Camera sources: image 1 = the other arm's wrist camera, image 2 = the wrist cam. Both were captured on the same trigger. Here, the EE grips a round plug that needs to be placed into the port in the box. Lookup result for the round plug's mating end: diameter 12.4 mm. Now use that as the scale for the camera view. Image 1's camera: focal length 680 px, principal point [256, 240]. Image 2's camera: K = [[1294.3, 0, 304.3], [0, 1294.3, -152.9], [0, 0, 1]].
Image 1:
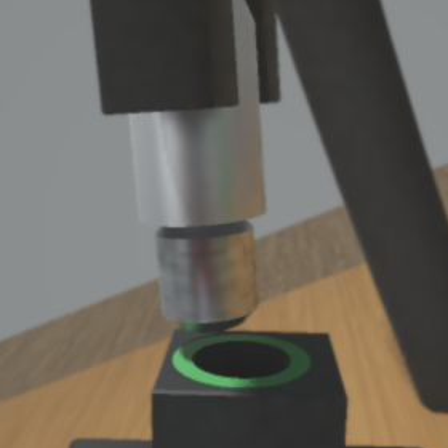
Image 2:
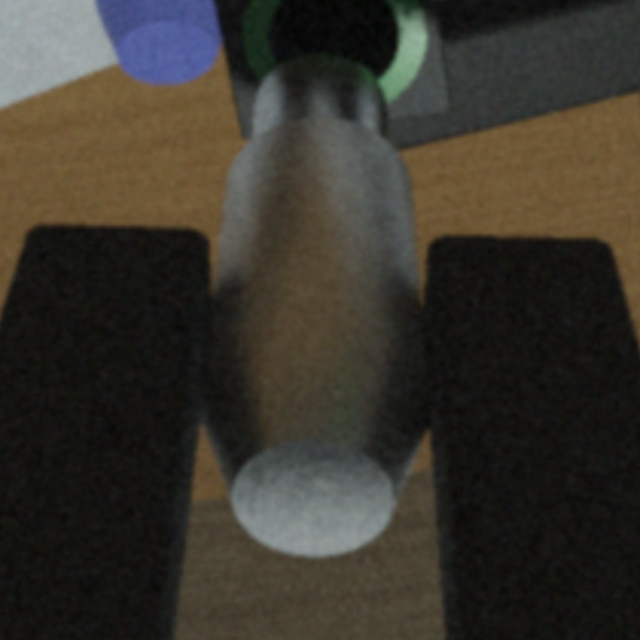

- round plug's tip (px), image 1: [211, 321]
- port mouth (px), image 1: [241, 358]
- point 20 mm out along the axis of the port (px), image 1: [245, 204]
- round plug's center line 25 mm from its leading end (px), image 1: [196, 126]
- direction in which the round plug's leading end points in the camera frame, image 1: [0.06, 0.98, 0.20]
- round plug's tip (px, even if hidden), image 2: [321, 98]
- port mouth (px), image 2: [334, 36]
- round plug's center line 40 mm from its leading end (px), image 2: [314, 450]
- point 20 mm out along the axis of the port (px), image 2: [332, 148]
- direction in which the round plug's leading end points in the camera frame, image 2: [0.02, -0.40, 0.91]
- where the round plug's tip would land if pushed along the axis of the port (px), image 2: [322, 76]
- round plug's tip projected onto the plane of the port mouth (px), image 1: [211, 352]
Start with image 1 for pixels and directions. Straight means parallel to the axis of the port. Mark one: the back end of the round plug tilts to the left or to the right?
left
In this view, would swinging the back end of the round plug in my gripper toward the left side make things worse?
Yes
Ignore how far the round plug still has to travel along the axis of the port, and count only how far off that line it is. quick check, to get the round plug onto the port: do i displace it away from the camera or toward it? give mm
toward the camera, 2.0 mm
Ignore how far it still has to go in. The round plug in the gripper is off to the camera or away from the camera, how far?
Away from the camera, 2.0 mm.
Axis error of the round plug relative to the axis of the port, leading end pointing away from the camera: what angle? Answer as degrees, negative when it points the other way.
-1
